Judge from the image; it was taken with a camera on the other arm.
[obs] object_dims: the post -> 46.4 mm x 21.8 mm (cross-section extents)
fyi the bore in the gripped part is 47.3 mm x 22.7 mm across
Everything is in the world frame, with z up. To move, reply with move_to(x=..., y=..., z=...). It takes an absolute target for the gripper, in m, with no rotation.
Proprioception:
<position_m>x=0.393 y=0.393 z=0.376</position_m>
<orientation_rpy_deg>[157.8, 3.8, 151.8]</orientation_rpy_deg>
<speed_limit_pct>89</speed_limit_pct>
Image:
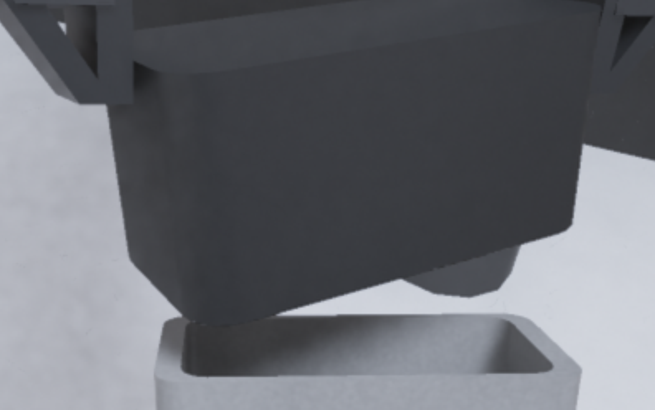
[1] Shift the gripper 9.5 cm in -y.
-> move_to(x=0.393, y=0.298, z=0.376)

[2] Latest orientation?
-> [157.8, 3.8, 151.8]
